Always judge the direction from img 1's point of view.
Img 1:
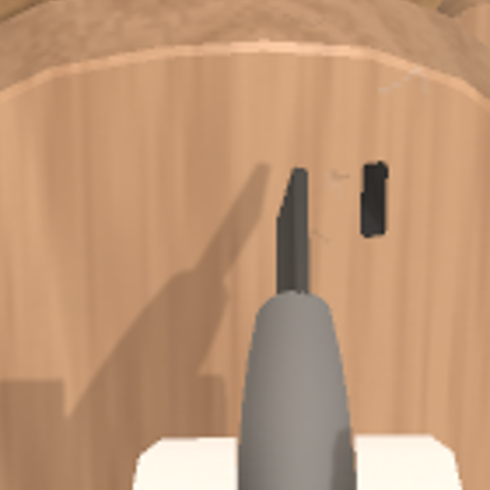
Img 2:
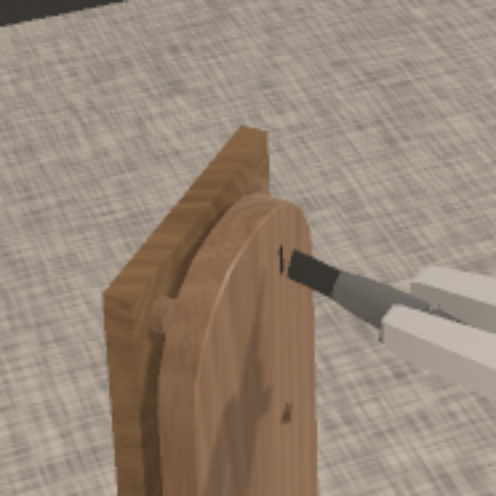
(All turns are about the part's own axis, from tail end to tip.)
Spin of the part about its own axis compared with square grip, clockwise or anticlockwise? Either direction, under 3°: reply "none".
clockwise
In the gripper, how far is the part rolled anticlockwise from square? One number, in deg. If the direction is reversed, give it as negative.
-12.5
